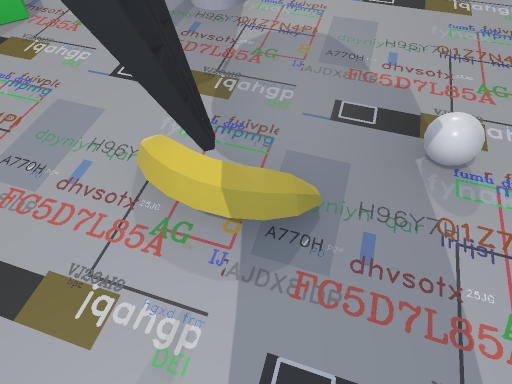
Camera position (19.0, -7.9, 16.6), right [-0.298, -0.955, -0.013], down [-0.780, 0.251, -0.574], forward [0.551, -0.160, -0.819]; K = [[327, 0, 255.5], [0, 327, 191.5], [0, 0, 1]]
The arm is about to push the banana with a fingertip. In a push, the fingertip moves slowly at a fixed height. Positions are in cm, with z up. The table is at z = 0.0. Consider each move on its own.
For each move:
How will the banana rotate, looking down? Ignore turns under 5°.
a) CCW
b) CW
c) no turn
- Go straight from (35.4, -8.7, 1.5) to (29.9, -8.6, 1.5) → a
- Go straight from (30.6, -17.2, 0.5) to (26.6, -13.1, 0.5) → b
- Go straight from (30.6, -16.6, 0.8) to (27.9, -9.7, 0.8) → b
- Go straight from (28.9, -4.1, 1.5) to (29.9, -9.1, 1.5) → a
